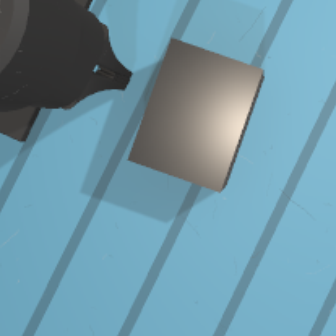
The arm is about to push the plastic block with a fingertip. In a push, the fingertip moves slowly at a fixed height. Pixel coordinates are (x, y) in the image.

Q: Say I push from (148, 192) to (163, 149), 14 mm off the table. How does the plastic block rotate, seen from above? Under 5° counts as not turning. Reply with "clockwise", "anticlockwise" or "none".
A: clockwise
